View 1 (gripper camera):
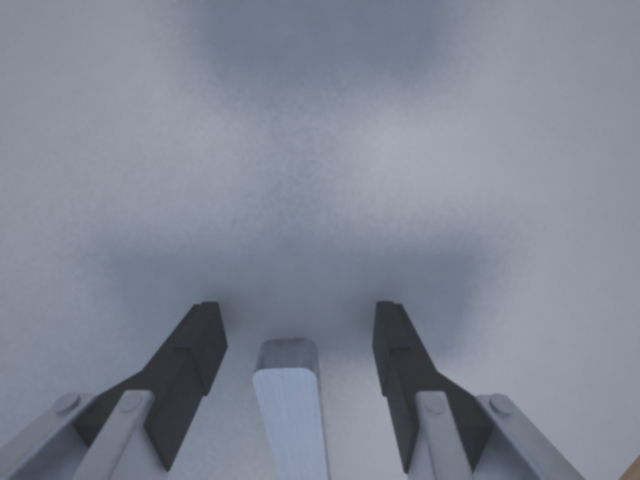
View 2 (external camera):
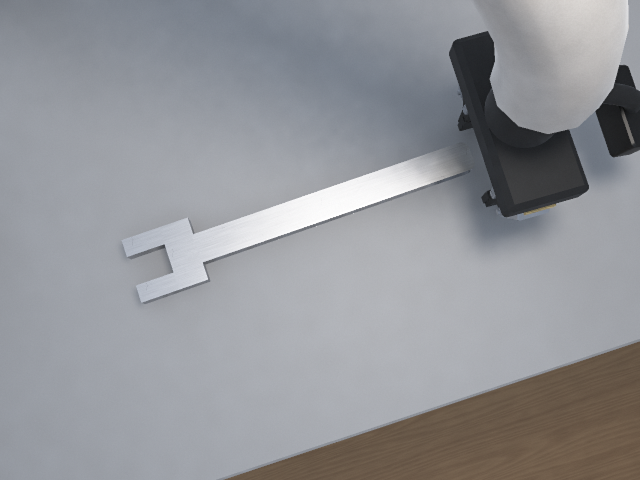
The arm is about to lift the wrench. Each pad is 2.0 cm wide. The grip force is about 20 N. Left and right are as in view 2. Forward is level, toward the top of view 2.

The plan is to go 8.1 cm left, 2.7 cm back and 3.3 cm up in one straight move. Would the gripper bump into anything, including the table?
No.
